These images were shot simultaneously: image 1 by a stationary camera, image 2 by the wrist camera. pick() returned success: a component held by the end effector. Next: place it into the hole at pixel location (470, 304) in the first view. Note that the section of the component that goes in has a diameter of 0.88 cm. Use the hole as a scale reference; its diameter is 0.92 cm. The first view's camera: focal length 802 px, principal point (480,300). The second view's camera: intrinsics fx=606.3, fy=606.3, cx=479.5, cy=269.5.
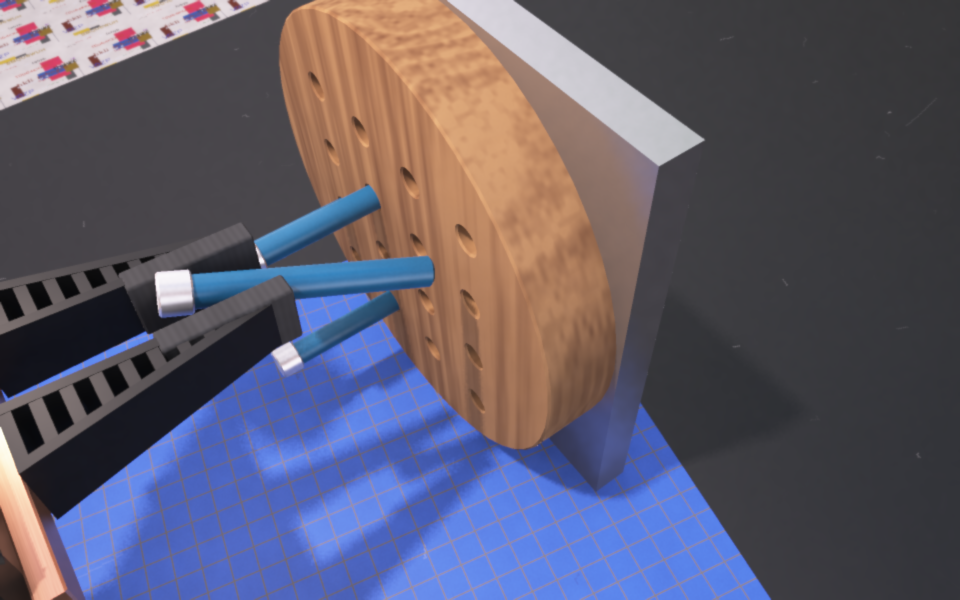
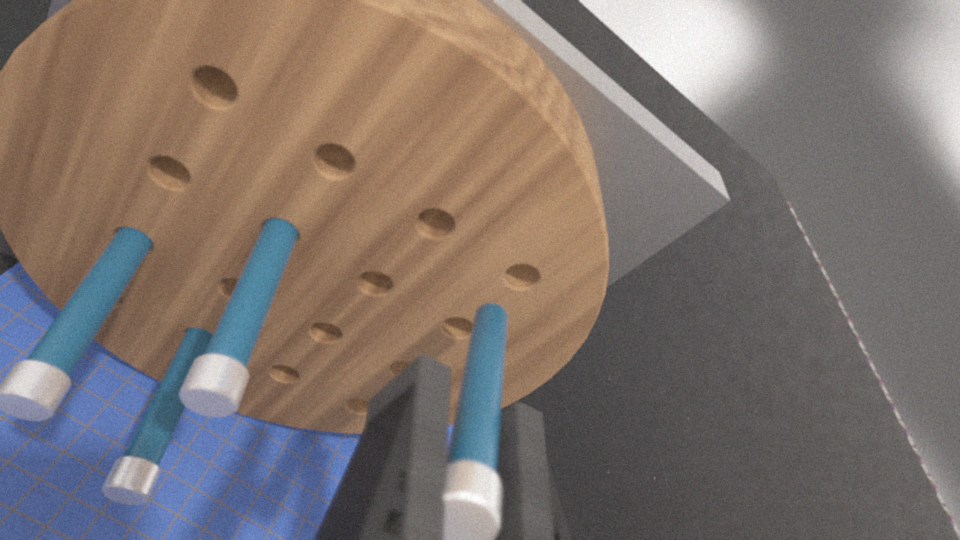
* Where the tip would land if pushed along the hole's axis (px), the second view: (492,288)
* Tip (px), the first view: (430,271)
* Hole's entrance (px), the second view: (457,328)
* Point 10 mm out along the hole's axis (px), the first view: (442,320)
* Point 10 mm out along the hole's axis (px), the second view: (455,355)
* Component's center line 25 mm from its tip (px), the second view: (484,366)
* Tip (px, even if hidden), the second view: (491,316)
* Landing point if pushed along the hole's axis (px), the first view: (460,254)
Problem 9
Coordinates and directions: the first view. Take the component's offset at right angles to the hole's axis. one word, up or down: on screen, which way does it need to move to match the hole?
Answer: down
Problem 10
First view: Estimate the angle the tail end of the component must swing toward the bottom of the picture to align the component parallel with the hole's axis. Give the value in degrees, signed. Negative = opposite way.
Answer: 22
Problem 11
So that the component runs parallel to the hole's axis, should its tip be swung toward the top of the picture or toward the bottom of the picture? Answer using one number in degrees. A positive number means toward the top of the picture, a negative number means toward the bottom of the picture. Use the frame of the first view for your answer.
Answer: 22
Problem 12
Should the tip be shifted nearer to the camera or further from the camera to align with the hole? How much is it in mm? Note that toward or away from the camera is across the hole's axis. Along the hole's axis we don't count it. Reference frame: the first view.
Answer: 14.8 mm further
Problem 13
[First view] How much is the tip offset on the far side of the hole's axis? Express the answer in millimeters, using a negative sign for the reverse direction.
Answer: -14.8
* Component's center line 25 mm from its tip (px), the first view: (343,278)
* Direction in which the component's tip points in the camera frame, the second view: [0.08, -0.37, 0.92]
